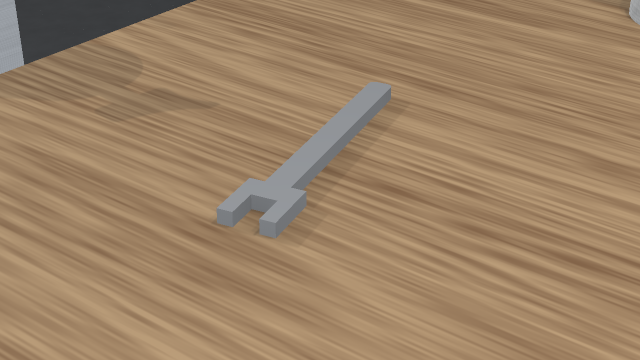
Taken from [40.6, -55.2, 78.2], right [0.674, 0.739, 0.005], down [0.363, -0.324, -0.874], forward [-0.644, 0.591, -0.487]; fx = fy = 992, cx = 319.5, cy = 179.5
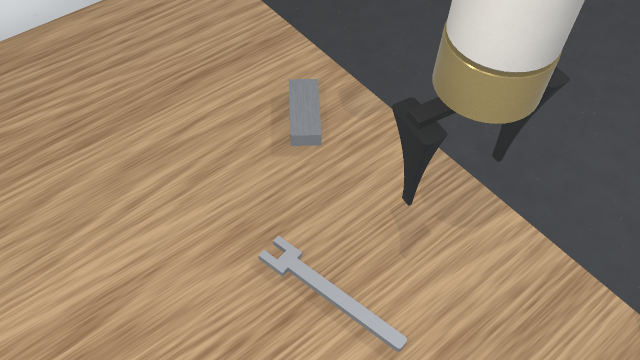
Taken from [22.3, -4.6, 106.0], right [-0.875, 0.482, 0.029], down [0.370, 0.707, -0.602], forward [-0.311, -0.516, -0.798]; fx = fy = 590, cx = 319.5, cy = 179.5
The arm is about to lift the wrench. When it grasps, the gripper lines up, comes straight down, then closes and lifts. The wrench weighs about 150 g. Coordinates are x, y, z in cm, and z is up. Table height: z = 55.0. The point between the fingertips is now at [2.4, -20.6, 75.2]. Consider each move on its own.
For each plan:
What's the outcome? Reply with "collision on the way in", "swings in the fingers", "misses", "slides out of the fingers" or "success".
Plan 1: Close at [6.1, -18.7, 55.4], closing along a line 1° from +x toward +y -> swings in the fingers
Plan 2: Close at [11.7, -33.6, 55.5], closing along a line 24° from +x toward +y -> misses
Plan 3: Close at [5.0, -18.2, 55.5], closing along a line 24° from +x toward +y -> success
